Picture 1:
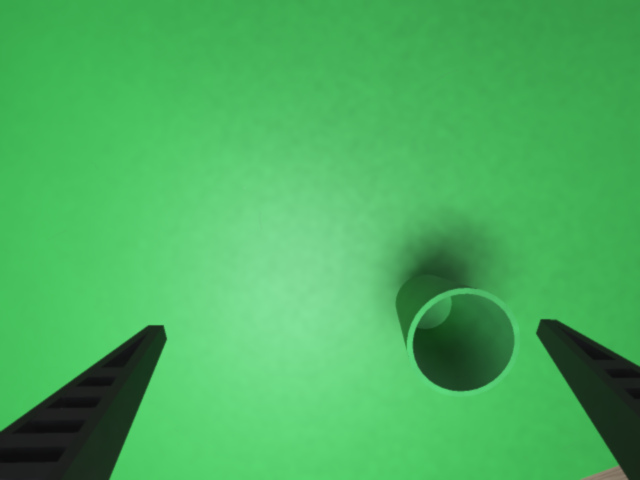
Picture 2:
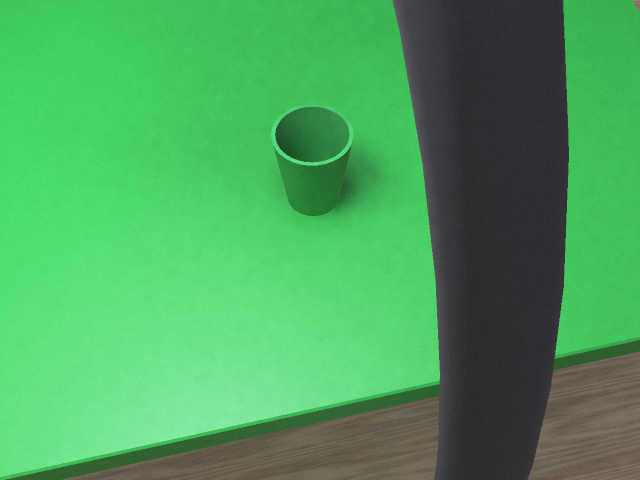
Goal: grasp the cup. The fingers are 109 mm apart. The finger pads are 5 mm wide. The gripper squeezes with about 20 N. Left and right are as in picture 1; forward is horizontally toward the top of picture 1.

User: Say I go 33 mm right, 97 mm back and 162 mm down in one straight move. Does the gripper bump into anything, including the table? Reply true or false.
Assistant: true
